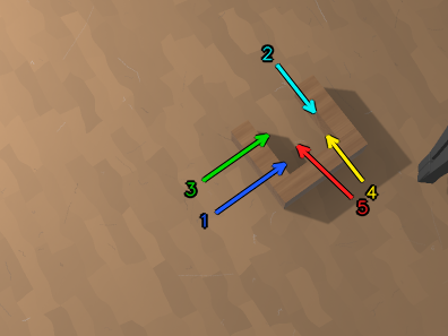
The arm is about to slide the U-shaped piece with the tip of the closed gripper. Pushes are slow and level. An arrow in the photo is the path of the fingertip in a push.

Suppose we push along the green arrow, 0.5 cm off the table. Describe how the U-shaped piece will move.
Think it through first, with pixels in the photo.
The push goes from [204, 179] to [266, 136].
In the photo, it goes mostly right.
The center of mass is at [303, 148].
The push's line passes above the center of mass.
Pushing right, above the center of mass, turns it clockwise.
Answer: It slides, and turns clockwise by about 20° (seen from above).
